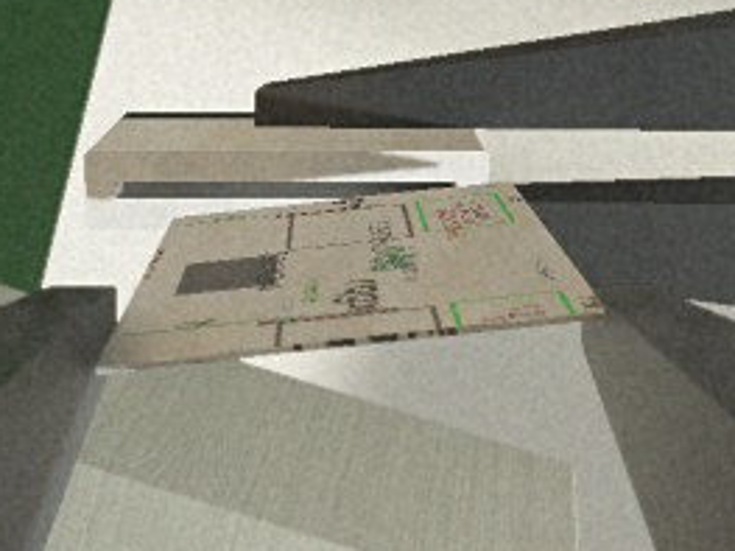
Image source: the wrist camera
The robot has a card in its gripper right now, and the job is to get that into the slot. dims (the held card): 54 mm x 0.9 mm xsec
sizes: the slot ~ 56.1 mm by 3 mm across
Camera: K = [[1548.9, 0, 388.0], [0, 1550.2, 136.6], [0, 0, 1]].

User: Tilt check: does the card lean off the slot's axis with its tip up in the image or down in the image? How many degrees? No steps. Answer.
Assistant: down, 1 deg
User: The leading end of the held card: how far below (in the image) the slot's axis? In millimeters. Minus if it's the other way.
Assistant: 0.3
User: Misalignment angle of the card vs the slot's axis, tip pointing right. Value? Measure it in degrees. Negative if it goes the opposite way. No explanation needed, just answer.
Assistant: -1
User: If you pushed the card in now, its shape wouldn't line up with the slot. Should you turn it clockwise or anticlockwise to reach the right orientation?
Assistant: Turn it clockwise.
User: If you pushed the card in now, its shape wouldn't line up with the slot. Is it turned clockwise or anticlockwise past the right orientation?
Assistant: It's turned anticlockwise past it.
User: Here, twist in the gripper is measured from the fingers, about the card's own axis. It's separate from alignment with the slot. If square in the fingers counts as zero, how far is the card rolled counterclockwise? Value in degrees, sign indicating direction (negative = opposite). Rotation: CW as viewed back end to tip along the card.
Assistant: 6
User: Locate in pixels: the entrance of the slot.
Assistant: (287, 190)
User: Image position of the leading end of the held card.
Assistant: (342, 201)
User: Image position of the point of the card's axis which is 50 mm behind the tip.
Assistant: (347, 268)
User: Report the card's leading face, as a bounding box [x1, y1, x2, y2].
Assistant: [182, 181, 501, 221]
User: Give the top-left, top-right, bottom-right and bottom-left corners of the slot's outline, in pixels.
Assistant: (115, 181), (457, 181), (457, 199), (116, 199)
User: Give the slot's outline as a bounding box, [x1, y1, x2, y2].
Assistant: [115, 181, 457, 199]
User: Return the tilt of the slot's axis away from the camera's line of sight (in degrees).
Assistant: 11 deg
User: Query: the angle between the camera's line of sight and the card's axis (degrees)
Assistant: 10 deg
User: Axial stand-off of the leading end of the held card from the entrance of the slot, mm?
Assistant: Can't tell exactly when looking along the axis: roughly 0 to 11 mm. A side view would settle it.
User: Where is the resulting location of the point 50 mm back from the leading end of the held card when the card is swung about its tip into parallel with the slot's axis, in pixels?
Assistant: (340, 278)
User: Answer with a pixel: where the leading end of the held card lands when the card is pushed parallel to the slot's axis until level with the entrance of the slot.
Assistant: (342, 191)
